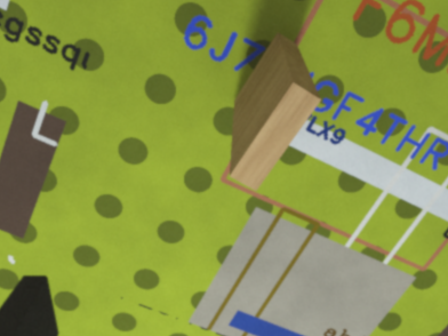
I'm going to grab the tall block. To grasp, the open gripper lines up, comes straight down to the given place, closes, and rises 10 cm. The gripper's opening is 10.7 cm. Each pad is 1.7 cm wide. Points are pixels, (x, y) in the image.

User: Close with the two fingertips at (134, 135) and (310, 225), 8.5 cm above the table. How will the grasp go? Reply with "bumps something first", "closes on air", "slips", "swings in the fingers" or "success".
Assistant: closes on air
